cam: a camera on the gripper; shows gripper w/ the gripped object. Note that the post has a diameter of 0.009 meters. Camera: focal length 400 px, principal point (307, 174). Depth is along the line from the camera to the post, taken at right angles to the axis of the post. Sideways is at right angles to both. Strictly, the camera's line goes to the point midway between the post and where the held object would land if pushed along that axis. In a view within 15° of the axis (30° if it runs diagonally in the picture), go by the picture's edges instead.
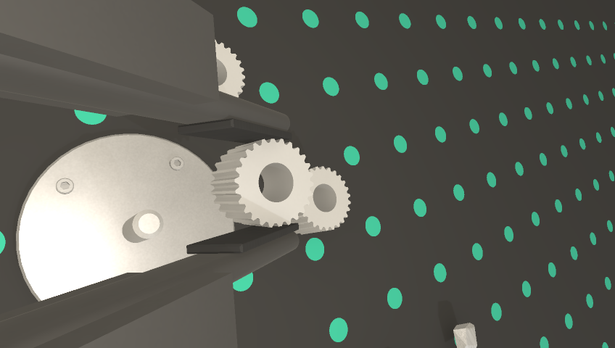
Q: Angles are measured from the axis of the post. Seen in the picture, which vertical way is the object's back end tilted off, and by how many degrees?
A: Down, 8°
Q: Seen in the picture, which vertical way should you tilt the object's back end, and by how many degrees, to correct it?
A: Up, 8°
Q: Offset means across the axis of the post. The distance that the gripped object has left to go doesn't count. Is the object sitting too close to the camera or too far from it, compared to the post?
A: Too far
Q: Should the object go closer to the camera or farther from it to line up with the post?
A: Closer
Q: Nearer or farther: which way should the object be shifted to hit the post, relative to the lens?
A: Nearer
